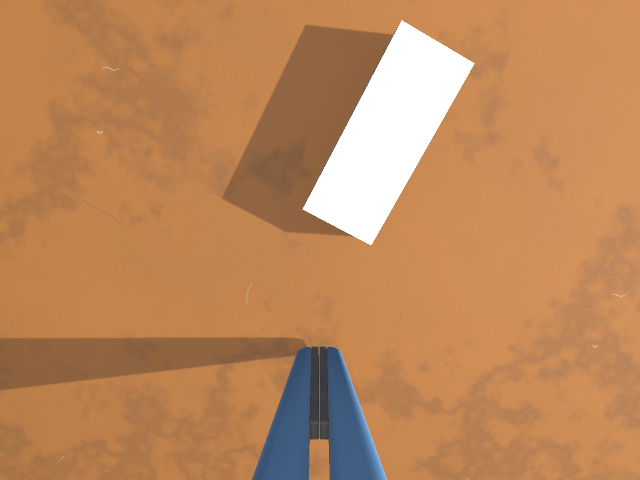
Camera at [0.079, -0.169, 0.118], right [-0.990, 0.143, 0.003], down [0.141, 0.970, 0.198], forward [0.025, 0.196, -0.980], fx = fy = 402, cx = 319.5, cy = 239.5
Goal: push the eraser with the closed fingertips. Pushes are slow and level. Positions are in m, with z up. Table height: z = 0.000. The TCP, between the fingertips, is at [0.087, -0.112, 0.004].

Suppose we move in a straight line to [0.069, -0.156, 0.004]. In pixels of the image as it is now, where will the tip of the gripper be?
[358, 202]

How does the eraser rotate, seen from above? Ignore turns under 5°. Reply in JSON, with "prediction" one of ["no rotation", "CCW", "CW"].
{"prediction": "no rotation"}
